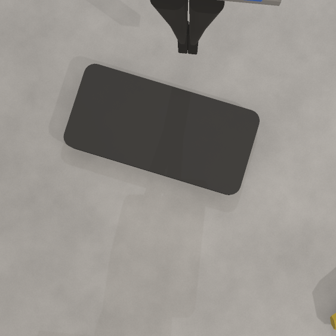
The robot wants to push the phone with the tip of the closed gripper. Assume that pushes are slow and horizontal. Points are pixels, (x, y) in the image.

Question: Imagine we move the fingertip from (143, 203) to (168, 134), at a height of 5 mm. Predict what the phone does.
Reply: It slides, and turns counterclockwise by about 15° (seen from above).
